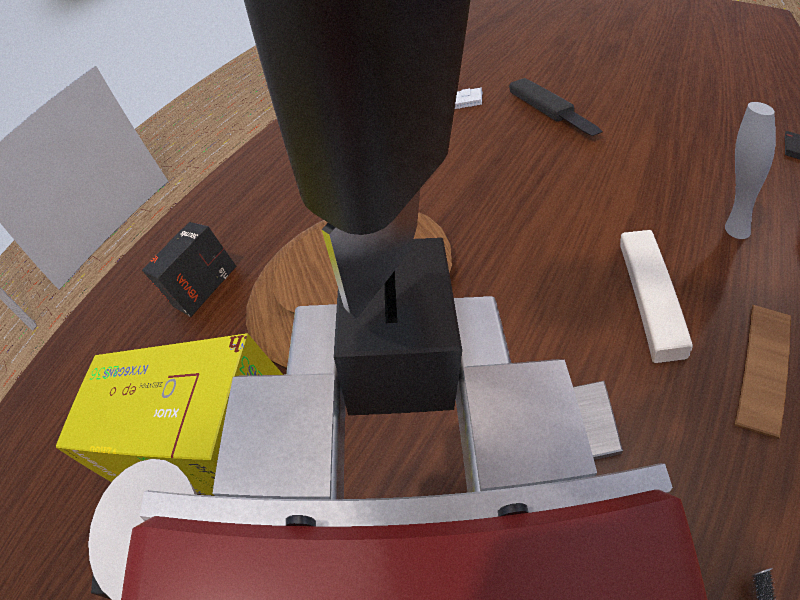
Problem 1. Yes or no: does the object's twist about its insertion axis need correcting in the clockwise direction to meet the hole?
No
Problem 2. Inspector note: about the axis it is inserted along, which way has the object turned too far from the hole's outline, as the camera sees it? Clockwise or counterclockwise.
clockwise
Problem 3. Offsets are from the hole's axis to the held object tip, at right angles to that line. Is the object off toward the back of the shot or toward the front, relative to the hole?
Toward the front
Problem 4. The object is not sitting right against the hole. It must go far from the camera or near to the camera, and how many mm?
Far from the camera, by 5 mm.
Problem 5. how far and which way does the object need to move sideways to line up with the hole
1 mm right
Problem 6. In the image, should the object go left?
No
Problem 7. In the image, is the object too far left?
Yes
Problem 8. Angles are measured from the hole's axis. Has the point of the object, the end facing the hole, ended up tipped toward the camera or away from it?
Away from it
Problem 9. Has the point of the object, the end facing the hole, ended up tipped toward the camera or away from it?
Away from it
